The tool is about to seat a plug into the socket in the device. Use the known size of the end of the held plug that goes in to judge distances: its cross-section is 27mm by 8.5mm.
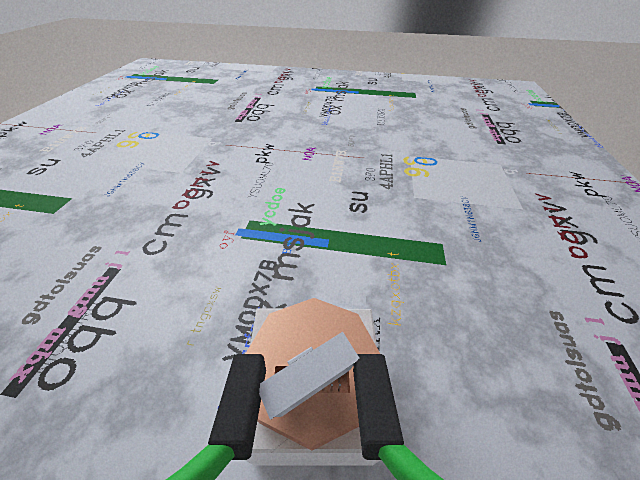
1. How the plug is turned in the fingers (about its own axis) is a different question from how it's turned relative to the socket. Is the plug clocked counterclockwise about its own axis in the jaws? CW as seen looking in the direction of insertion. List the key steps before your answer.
Across its lower end, its midline runs from (275, 403) to (343, 358)
Square in the fingers, that would run from (272, 380) to (350, 380)
So it's rolled about 31° counterclockwise
So: Yes
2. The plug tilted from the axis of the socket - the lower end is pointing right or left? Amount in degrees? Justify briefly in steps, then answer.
Lower end at (311, 380)
20 mm back along its center line: (309, 372)
If it were straight, that would be at (310, 358)
The difference has a component of 1.4 px left
At about 3.47 px/mm, that's 1.4 / 3.47 = 0.4 mm
Its back end leans asin(0.4 / 20) = 1° that way, so its lower end points right
So: 1° right
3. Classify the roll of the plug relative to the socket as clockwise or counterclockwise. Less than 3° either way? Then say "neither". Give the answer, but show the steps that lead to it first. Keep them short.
Across its lower end, its midline runs from (275, 403) to (343, 358)
Matched to the socket, that would run from (272, 380) to (350, 380)
So it's rolled about 31° counterclockwise
So: Counterclockwise
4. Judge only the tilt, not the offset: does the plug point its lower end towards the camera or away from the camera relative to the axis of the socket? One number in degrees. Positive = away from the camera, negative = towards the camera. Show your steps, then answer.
If it were straight, the plug would be seen about 16° from end-on
It's seen about 6° from end-on
Its back end leans 16 - 6 = 10° towards the camera, so its lower end points away from the camera
So: 10
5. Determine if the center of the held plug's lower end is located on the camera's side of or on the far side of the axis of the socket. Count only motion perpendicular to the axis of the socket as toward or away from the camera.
Camera's side
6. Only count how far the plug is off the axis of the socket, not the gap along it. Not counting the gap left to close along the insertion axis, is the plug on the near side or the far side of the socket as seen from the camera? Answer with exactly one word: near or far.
near
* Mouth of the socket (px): (311, 379)
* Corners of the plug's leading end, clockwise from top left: (270, 391), (337, 348), (350, 369), (281, 416)
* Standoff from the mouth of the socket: 6.7 mm
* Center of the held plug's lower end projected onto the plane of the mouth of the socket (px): (311, 386)
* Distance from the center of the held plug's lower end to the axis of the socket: 2.4 mm
